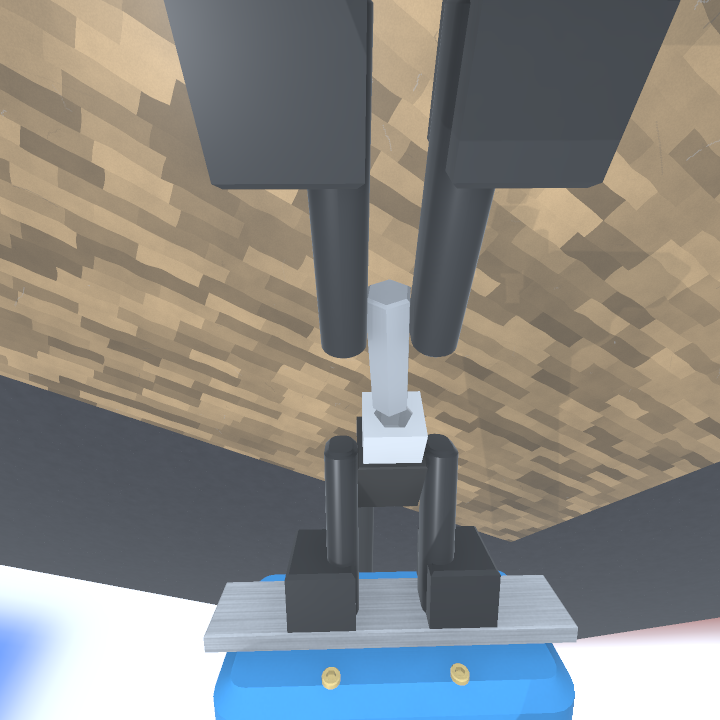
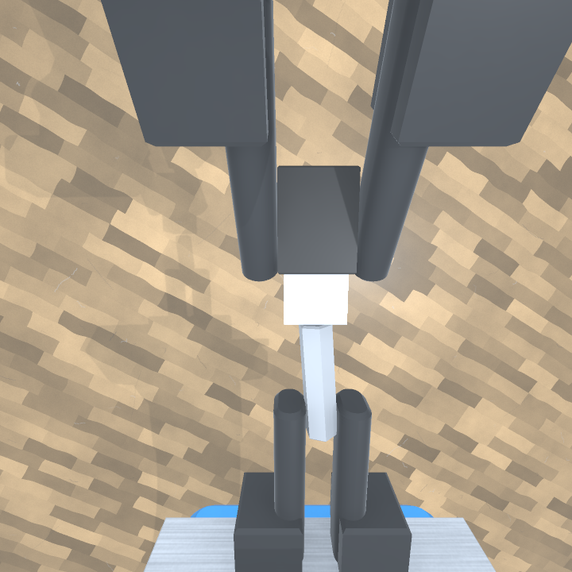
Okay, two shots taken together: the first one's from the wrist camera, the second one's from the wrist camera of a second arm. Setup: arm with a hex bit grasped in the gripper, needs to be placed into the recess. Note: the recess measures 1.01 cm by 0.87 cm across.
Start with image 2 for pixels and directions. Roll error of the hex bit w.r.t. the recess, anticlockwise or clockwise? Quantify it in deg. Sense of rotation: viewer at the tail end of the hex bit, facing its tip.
21 deg anticlockwise
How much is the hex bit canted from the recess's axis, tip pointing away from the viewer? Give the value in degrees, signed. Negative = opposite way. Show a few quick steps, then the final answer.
Tip at (314, 322)
30 mm back along its center line: (320, 419)
If it were straight, that would be at (313, 420)
The difference has a component of 0.7 px away from the viewer
At about 2.05 px/mm, that's 0.7 / 2.05 = 0.3 mm
Its tail end leans asin(0.3 / 30) = 1° that way, so its tip points toward the viewer
Answer: -1
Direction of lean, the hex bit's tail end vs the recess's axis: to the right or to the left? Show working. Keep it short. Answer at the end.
Tip at (314, 322)
30 mm back along its center line: (320, 419)
If it were straight, that would be at (313, 420)
The difference has a component of 7.6 px to the right
At about 3.41 px/mm, that's 7.6 / 3.41 = 2.2 mm
Its tail end leans asin(2.2 / 30) = 4° that way, so its tip points to the left
Answer: Right
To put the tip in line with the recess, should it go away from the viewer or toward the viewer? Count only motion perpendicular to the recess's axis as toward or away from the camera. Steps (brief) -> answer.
Image 2: tip at (314, 322), recess at (312, 316)
Image 1: tip at (390, 402), recess at (393, 413)
Let g be the gap along the axis, d the offset away from image 2's camera, and s the offset to the right in image 2
s ≈ 0.6 mm
In image 2 it looks 1.4 mm out along the axis: 0.96 g - 0.26 d = 1.4
In image 1 it looks 2.6 mm out along the axis: 0.6 g + 0.77 d - 0.22 s = 2.6
Solving: g = 2.0 mm, d = 2.0 mm
Answer: Toward
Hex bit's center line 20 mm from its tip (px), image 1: (389, 345)
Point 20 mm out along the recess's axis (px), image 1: (399, 358)
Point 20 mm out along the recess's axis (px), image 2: (311, 385)
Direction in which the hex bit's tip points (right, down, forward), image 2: [-0.07, -0.98, -0.17]
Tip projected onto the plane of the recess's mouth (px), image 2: (315, 315)
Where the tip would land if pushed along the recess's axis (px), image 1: (389, 407)
